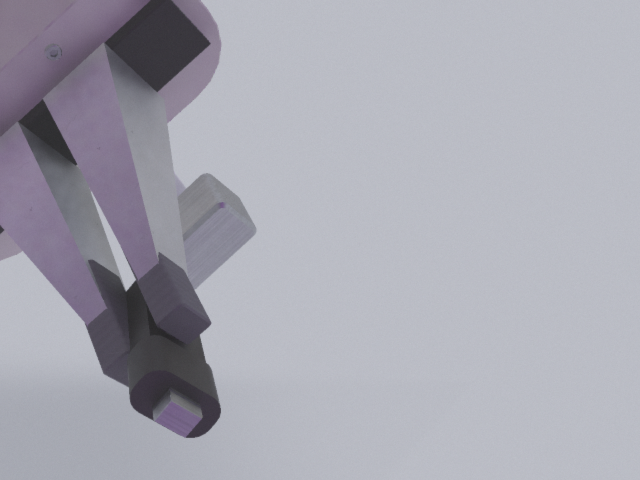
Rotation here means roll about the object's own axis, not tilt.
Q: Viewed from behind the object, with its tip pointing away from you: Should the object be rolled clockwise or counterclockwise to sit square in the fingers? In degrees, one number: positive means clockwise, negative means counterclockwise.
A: -9
